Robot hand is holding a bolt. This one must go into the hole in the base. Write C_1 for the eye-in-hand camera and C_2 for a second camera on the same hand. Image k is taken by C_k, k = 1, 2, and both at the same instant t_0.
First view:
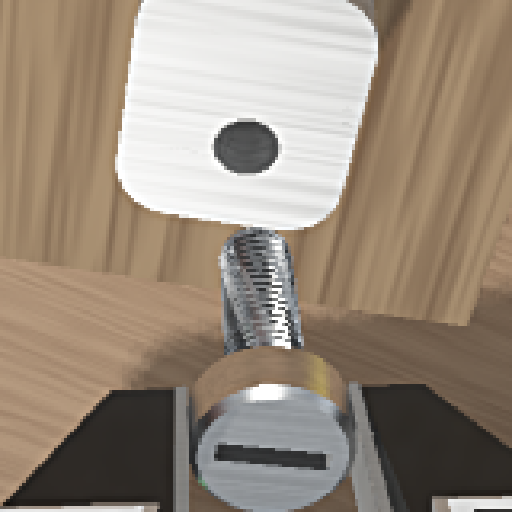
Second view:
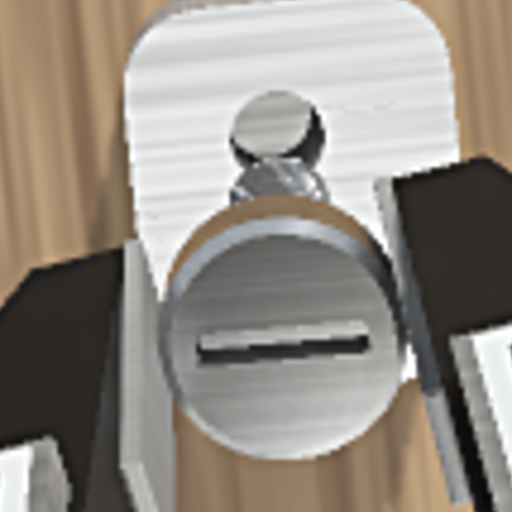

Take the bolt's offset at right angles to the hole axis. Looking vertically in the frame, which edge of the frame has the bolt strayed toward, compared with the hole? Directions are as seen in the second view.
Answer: The bottom edge
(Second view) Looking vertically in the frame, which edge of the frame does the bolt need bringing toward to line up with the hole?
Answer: The top edge
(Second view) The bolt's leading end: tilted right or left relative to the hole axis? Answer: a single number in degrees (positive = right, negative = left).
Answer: 3
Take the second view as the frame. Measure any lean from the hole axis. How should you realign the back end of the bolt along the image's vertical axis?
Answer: Tilt it up
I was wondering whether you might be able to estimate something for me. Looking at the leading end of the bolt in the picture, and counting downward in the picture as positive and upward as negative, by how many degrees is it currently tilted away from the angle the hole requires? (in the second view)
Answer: -5°
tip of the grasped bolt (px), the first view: (255, 255)
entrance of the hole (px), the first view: (246, 147)
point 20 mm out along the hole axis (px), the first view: (241, 248)
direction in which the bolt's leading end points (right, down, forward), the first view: [-0.03, -0.54, 0.84]
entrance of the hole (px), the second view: (277, 138)
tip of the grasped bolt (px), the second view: (279, 206)
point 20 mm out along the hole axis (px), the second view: (291, 171)
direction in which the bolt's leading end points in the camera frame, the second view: [0.03, -0.14, 0.99]
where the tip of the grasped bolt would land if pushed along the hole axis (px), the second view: (264, 162)
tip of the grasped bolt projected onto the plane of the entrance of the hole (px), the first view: (259, 136)
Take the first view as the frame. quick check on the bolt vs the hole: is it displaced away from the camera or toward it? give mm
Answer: toward the camera, 1.8 mm
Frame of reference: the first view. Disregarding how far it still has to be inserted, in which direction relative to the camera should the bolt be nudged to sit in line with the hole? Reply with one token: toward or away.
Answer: away
